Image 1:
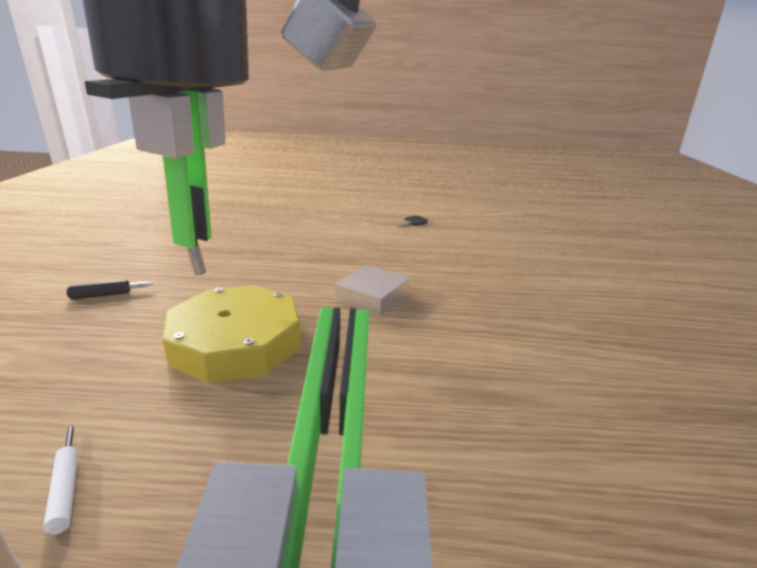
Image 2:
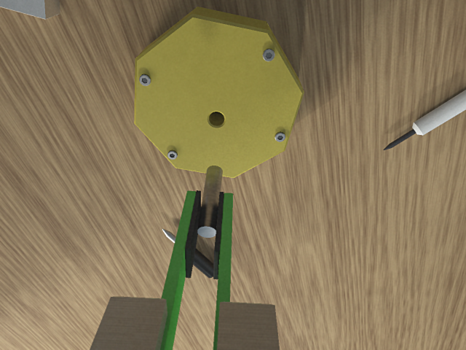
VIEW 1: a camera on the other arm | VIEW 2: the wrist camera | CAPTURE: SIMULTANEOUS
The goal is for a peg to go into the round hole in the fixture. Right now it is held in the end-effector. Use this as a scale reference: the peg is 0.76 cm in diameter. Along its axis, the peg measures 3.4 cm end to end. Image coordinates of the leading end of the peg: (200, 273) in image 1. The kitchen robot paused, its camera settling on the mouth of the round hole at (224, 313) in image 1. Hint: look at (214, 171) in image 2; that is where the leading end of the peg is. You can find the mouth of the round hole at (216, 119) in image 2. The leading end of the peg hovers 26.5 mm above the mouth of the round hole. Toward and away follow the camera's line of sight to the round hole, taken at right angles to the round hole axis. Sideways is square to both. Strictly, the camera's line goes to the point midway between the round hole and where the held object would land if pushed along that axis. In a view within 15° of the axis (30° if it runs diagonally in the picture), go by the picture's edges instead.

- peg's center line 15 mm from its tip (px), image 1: (193, 250)
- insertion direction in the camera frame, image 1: [-0.03, 0.89, 0.45]
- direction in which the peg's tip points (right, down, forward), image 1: [0.13, 0.92, 0.38]
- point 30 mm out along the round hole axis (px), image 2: (211, 150)
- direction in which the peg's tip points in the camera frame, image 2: [0.05, -0.71, 0.70]
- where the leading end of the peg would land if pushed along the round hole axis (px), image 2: (218, 142)
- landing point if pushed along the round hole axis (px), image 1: (206, 310)

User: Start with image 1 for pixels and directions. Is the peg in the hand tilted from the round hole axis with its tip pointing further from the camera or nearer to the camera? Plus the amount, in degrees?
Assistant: nearer, 7°

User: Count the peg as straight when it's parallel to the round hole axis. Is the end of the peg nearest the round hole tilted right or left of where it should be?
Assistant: right

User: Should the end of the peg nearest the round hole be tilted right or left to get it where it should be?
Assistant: left

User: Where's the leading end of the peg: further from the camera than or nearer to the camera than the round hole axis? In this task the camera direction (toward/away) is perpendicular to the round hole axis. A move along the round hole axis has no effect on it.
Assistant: further

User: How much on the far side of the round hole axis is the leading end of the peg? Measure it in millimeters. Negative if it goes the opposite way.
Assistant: +7.9

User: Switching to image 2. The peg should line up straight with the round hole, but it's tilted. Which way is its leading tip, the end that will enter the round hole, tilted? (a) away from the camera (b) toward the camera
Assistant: b

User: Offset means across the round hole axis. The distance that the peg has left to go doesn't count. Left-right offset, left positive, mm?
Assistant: -2.6 mm

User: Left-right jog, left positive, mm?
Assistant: 2.6 mm
